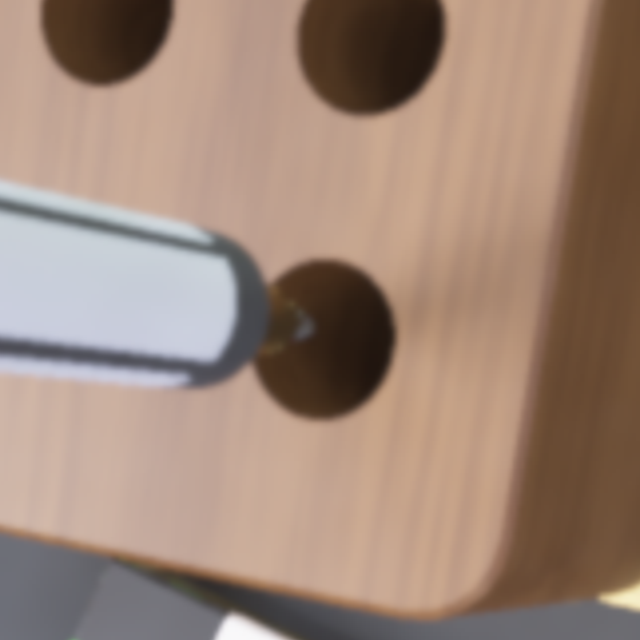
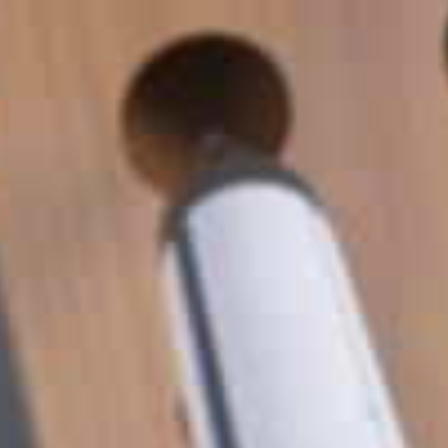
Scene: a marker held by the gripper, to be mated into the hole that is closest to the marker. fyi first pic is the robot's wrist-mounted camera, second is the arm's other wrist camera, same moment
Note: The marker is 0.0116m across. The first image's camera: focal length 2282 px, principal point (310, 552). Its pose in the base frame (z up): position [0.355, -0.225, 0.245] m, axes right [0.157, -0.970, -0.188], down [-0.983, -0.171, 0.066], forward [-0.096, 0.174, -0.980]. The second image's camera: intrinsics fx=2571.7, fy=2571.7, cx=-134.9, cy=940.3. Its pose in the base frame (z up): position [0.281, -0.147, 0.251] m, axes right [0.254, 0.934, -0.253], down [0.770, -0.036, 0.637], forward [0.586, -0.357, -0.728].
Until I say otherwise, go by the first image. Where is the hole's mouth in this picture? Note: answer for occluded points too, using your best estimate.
(321, 339)

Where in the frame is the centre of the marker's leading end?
(306, 327)

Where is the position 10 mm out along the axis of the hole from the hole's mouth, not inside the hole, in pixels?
(267, 331)

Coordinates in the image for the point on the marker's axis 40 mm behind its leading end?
(43, 284)

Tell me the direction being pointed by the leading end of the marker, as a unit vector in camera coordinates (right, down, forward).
[0.42, -0.02, 0.91]

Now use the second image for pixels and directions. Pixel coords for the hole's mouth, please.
(205, 119)

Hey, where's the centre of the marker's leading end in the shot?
(215, 140)

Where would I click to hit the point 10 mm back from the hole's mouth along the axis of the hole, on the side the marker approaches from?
(218, 168)

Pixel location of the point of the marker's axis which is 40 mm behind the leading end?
(275, 368)

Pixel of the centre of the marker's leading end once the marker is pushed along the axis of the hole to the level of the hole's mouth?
(212, 128)

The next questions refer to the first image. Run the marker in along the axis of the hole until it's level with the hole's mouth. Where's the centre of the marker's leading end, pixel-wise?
(319, 329)

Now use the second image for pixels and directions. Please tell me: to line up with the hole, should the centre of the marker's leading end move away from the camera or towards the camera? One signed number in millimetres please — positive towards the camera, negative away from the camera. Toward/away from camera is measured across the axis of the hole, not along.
+0.8

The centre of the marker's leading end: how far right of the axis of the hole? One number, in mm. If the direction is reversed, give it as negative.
+0.3

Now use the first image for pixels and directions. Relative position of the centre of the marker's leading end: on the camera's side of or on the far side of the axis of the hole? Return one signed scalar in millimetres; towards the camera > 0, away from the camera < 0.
-0.4
